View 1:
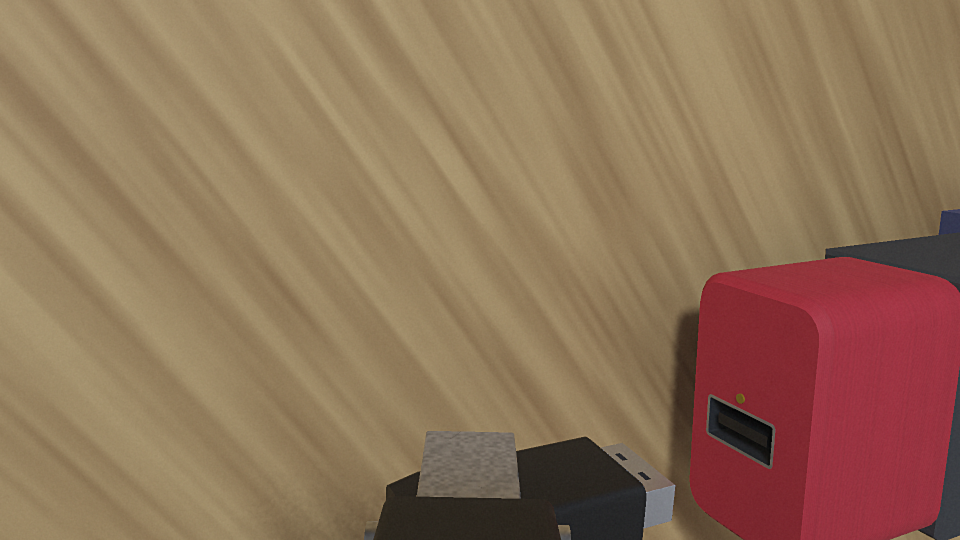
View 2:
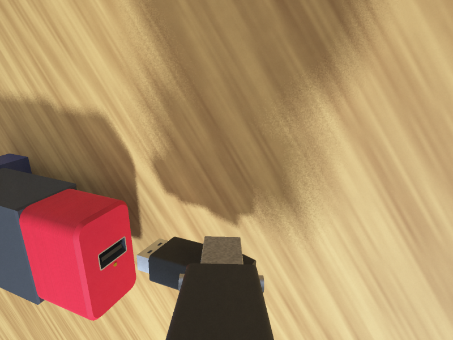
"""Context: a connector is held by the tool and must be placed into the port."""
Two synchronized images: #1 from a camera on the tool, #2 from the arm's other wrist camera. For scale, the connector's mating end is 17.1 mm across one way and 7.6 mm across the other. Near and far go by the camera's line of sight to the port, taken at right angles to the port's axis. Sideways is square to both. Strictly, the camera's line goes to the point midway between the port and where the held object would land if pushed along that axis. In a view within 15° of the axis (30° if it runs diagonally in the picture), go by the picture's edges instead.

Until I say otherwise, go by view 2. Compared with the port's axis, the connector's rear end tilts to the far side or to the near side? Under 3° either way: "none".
none

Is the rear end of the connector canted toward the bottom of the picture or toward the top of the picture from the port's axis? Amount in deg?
0°

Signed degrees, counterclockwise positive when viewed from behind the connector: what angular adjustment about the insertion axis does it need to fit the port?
+4

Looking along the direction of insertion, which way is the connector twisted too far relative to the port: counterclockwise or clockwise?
clockwise

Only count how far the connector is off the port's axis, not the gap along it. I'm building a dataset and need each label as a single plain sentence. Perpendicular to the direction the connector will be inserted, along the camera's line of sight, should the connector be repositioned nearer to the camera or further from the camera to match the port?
It should be repositioned further from the camera.
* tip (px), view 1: [646, 479]
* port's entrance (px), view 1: [738, 430]
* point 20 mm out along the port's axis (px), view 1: [659, 449]
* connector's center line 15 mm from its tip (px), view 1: [580, 496]
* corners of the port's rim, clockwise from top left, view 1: [710, 396], [773, 427], [769, 466], [708, 432]
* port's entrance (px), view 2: [113, 252]
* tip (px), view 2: [148, 253]
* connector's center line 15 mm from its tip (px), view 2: [175, 261]
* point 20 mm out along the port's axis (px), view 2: [145, 263]
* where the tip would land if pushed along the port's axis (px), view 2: [112, 242]
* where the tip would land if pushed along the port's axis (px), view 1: [736, 456]
